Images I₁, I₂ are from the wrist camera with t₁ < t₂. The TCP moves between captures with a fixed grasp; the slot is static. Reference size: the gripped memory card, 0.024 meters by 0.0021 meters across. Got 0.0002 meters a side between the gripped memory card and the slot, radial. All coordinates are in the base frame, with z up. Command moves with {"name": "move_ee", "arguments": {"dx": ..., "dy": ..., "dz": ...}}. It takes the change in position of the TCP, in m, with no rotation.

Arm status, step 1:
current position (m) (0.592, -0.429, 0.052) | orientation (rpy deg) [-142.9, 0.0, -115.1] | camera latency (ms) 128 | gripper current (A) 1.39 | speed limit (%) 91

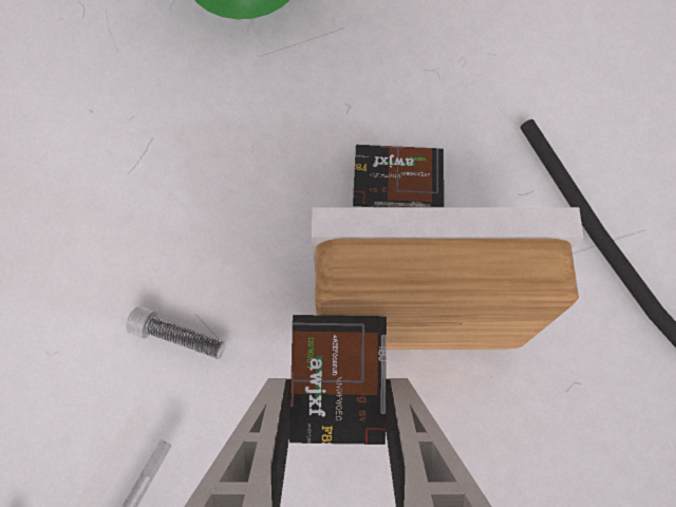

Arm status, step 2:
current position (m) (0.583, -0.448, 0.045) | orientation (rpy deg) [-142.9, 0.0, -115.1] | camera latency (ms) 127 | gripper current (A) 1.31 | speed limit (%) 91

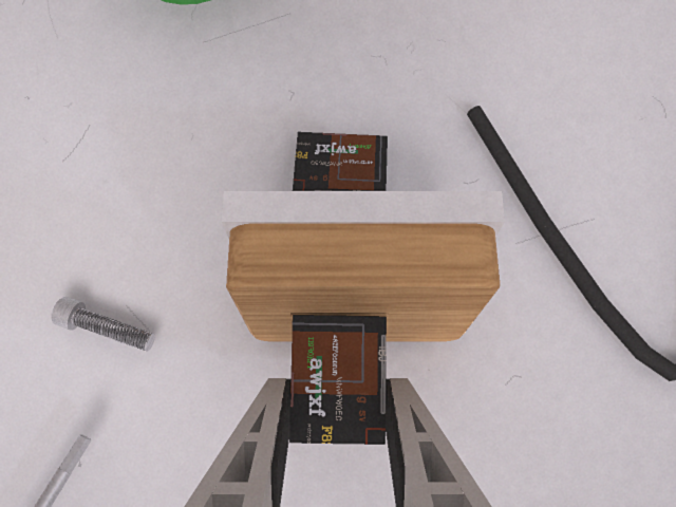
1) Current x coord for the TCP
0.583 m
